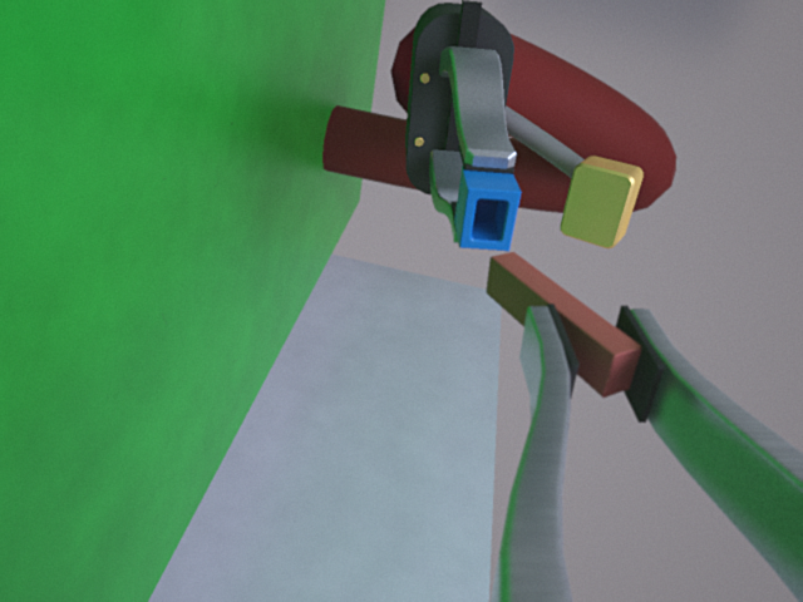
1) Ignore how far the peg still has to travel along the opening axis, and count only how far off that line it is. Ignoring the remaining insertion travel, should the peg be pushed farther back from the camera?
No.

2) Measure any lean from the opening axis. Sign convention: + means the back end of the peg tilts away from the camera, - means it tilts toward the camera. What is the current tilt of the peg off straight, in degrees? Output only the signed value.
+10

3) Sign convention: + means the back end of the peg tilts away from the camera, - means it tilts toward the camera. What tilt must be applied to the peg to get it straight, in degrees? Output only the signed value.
-10

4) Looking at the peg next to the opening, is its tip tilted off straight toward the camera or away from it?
Its tip is tilted off toward the camera.

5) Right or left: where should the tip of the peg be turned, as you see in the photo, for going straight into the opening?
right

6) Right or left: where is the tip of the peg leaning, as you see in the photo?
left

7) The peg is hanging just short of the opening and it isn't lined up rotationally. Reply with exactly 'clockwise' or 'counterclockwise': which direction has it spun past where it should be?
counterclockwise

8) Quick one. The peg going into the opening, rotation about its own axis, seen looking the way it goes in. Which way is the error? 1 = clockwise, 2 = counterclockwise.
2

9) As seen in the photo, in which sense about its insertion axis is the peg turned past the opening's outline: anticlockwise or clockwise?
anticlockwise
